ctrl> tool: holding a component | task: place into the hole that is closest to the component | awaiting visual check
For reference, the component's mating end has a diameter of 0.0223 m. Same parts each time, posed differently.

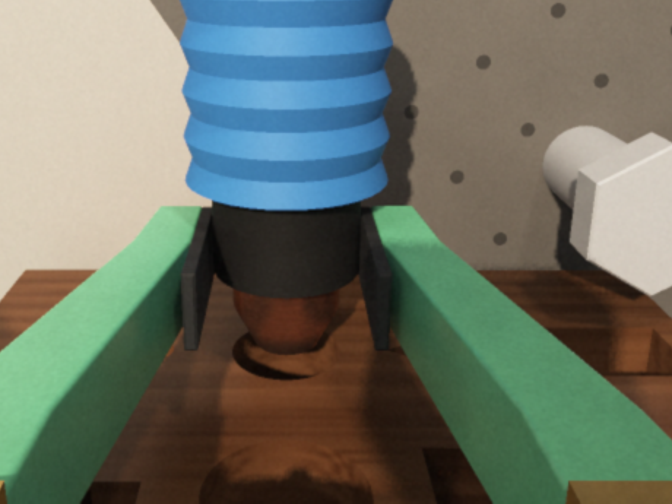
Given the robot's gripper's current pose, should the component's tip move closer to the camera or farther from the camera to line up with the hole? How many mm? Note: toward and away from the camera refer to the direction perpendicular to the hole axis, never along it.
Farther, 0.3 mm
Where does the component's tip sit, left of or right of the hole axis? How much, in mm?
Right, 0.1 mm
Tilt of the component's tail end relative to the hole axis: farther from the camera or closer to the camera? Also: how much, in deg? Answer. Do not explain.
0 degrees
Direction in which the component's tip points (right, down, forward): [0.00, 0.96, 0.28]

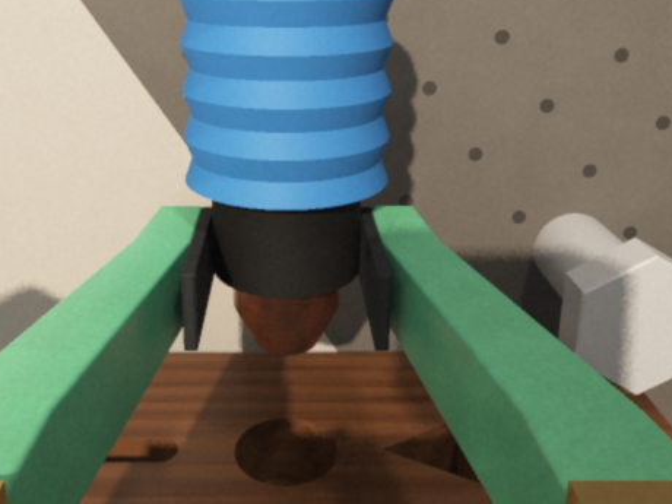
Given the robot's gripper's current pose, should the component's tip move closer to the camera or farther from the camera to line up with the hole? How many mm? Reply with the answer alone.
0.0 mm
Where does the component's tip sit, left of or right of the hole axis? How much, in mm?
Right, 0.3 mm
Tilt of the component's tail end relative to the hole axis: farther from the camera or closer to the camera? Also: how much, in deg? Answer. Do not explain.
0 degrees
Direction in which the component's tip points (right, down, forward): [0.00, 0.96, 0.28]

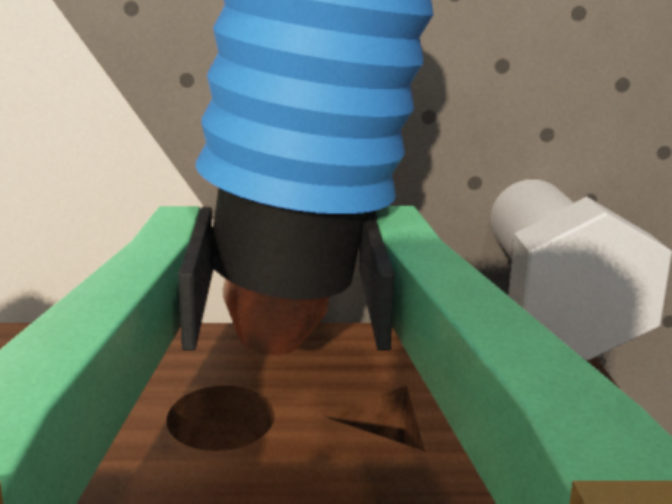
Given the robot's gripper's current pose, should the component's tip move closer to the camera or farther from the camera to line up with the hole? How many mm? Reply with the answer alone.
Closer, 3.0 mm
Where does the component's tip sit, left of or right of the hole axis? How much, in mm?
Right, 10.5 mm
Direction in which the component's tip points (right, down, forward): [-0.16, 0.95, 0.27]

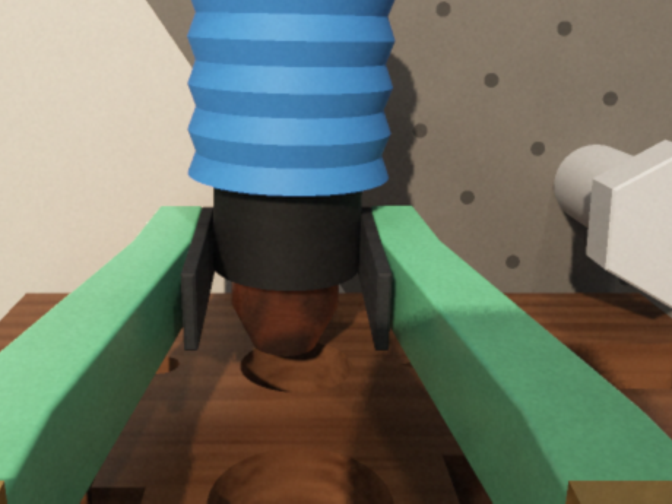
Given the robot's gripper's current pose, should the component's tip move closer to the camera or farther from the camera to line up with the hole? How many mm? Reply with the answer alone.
Closer, 3.7 mm
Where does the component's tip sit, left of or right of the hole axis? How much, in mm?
Left, 2.6 mm
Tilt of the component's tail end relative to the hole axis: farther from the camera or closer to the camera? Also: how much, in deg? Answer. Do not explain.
0 degrees
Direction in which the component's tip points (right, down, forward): [-0.02, 0.98, 0.19]

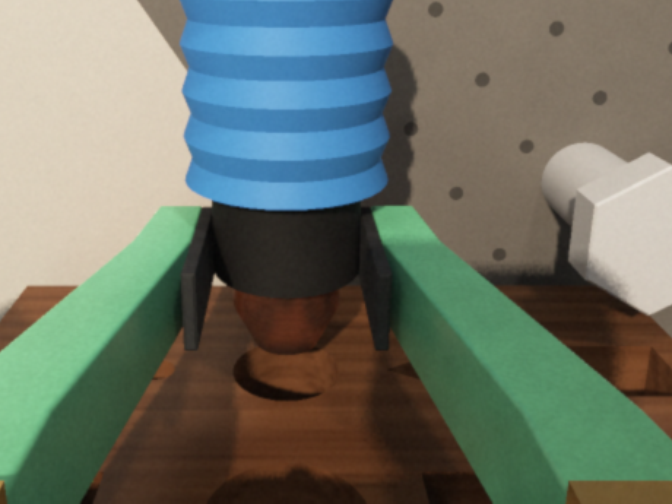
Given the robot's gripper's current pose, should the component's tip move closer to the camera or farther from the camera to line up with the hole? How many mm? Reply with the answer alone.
0.0 mm
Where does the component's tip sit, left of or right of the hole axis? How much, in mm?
0.0 mm
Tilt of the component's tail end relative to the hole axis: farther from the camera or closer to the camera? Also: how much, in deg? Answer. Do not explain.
0 degrees
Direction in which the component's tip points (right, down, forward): [0.00, 0.96, 0.28]

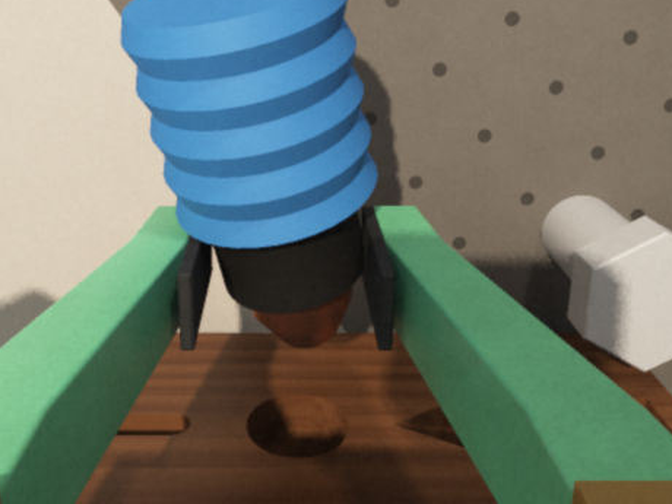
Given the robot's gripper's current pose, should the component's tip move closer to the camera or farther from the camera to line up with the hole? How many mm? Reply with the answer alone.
Closer, 1.9 mm
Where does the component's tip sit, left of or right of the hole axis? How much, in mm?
Right, 2.5 mm
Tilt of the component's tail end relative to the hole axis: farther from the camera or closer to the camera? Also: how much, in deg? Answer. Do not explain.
Closer, 13 degrees
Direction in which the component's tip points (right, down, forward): [0.20, 0.86, 0.47]

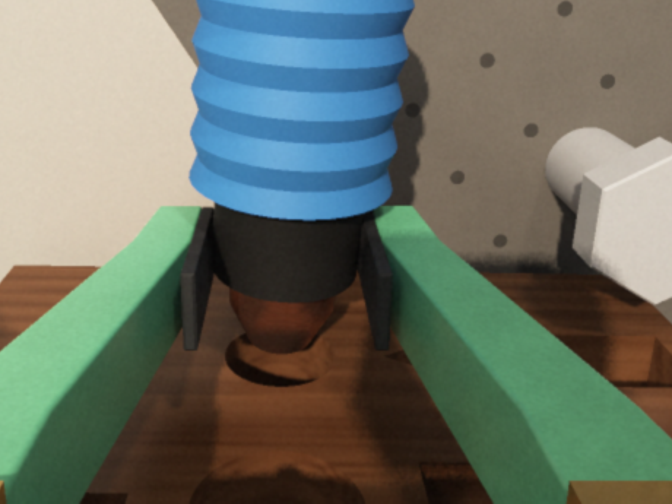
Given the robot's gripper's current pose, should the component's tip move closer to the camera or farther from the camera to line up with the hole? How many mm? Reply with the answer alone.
Closer, 4.9 mm
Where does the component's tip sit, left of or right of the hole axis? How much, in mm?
Left, 0.3 mm
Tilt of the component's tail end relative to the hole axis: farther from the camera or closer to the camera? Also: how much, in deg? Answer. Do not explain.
Closer, 2 degrees
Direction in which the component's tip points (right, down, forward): [-0.07, 0.94, 0.33]

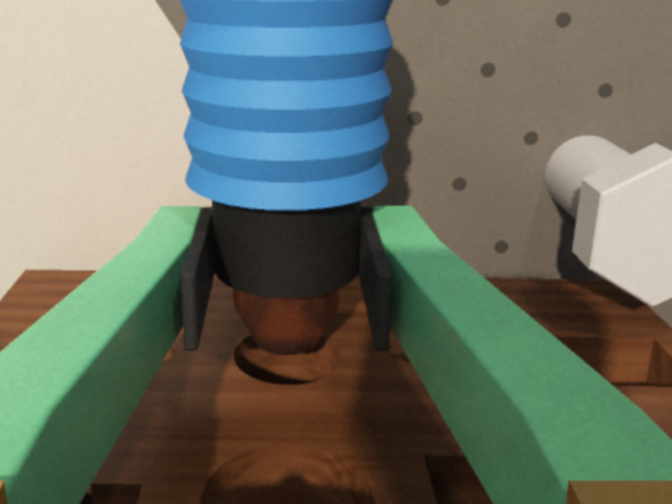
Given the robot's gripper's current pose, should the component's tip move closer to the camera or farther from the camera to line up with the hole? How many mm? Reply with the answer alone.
Closer, 0.3 mm
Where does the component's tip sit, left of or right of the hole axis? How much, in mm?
Left, 0.3 mm
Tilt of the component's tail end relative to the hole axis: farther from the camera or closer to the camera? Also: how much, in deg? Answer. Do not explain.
0 degrees
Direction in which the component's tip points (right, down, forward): [0.00, 0.96, 0.28]
